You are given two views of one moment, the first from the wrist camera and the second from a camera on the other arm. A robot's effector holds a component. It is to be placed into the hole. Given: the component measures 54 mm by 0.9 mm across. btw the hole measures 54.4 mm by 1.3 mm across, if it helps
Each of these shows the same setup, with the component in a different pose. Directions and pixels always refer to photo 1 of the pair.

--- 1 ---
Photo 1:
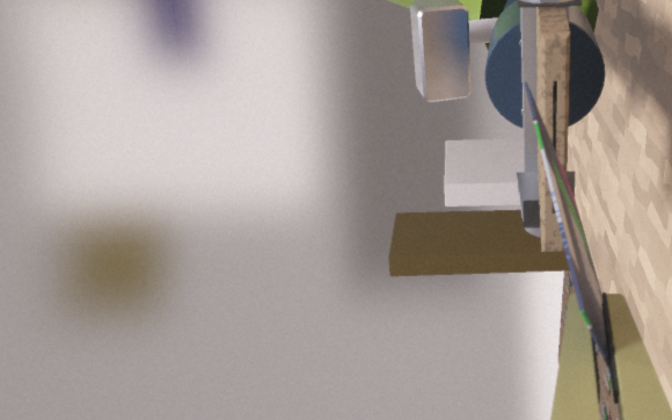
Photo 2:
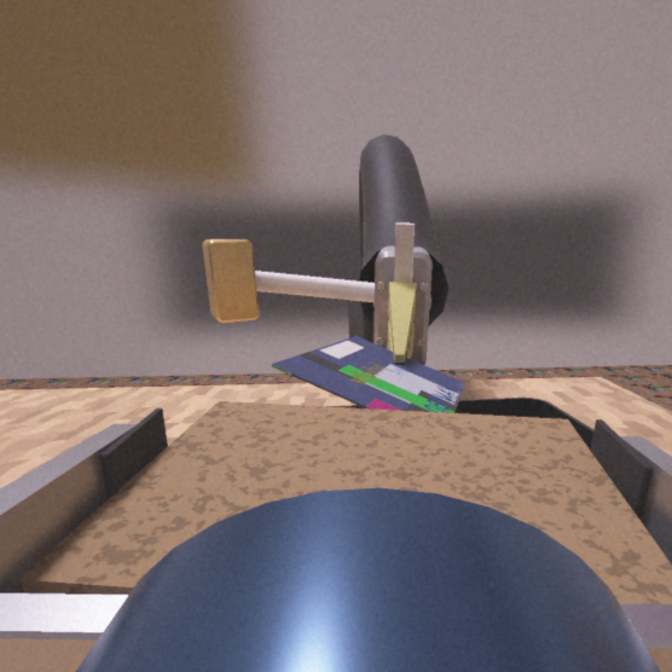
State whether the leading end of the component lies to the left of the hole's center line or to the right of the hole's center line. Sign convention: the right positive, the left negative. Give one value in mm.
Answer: -1.0

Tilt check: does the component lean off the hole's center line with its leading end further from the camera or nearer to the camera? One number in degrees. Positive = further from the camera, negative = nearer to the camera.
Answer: -10

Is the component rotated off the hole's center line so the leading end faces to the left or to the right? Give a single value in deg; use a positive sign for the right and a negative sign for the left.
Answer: -6

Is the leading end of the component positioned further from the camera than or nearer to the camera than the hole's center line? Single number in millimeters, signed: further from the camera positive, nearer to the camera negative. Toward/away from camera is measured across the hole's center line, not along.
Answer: -9.0

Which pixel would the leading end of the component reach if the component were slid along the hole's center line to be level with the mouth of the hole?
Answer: [550, 130]

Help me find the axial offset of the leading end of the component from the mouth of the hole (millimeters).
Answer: 10.5 mm

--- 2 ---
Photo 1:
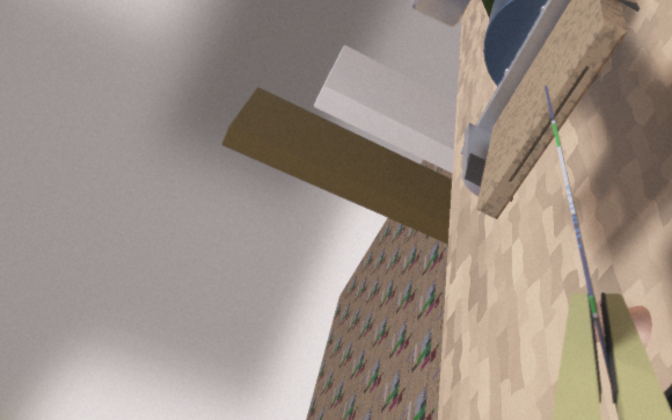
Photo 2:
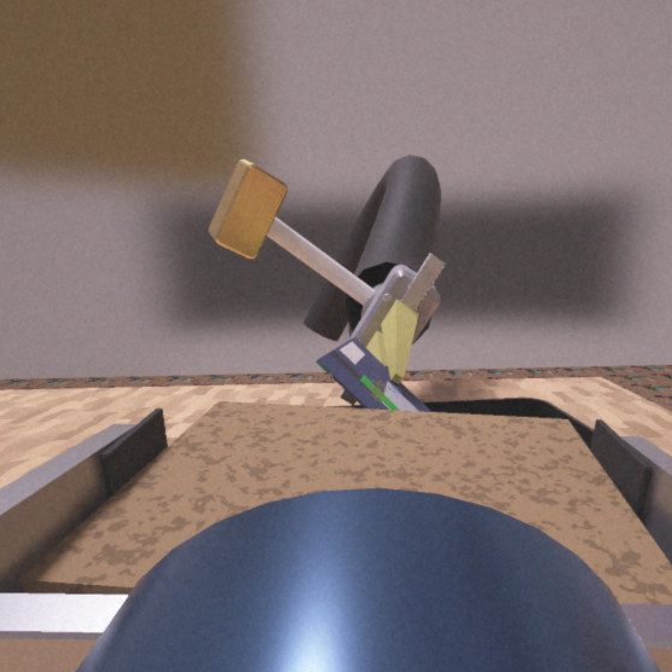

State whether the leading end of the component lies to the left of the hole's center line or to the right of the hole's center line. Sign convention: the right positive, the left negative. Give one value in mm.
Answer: 5.4

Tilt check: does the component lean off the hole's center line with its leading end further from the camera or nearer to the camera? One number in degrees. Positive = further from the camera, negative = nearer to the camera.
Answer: -4

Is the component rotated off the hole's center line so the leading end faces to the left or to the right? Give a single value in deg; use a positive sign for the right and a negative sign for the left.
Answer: -8

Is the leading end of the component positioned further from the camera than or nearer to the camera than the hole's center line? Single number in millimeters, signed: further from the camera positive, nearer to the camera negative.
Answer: 2.2

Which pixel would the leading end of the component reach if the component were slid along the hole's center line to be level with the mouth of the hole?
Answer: [561, 134]

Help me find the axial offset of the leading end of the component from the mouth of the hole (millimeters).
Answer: 12.7 mm

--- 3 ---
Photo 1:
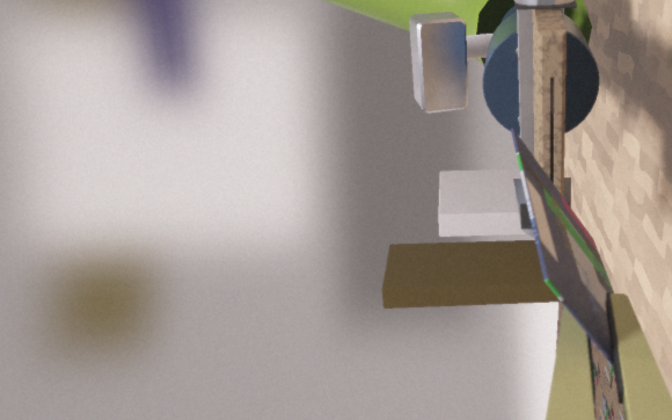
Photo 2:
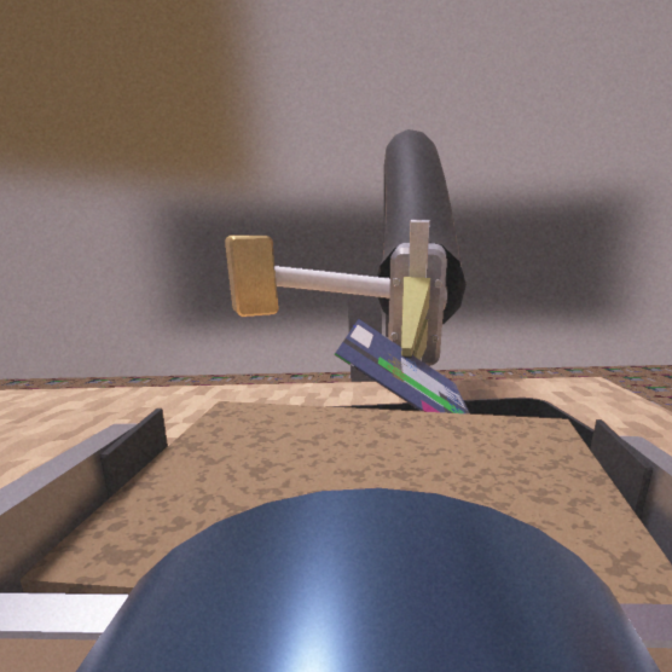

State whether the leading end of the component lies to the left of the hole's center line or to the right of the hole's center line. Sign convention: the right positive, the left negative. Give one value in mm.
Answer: -1.0

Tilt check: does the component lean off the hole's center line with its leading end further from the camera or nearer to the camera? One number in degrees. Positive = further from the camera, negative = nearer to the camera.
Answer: 2

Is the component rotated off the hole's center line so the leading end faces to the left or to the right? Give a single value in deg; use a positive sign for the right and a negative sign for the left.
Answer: -5

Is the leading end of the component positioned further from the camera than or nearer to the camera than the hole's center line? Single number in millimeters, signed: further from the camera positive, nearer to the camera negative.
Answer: 7.4

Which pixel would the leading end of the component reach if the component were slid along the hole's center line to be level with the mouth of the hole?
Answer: [551, 166]

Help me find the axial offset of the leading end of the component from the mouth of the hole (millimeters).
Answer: 15.4 mm

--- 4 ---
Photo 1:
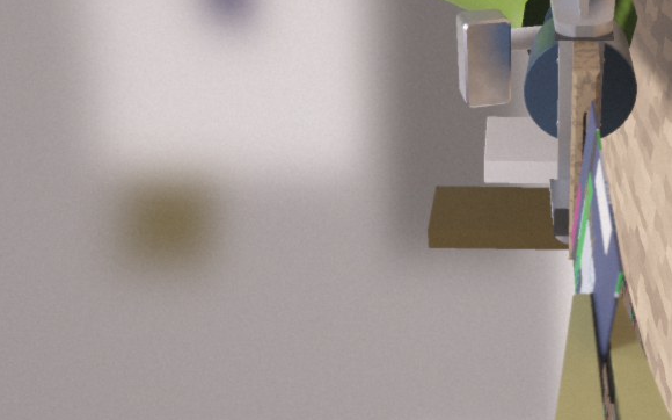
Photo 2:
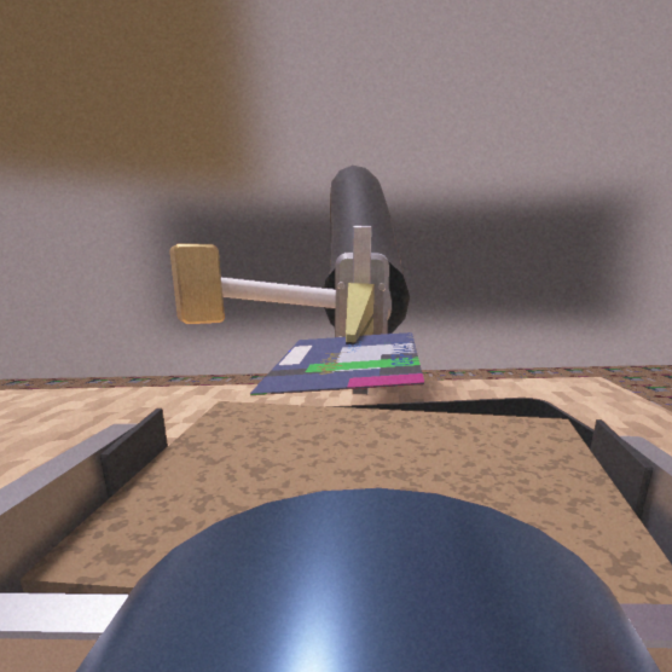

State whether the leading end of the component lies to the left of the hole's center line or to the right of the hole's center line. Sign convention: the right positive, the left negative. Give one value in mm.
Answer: -0.5

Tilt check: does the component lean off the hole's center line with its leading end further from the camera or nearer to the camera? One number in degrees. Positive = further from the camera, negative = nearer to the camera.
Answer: 4

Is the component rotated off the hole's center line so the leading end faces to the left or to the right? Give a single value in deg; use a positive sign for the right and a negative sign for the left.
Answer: -3

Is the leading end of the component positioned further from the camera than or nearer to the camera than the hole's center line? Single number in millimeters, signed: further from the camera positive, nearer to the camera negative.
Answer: -16.2

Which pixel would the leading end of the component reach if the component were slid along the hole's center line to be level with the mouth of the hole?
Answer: [581, 138]

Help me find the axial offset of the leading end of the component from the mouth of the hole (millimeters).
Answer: 22.9 mm
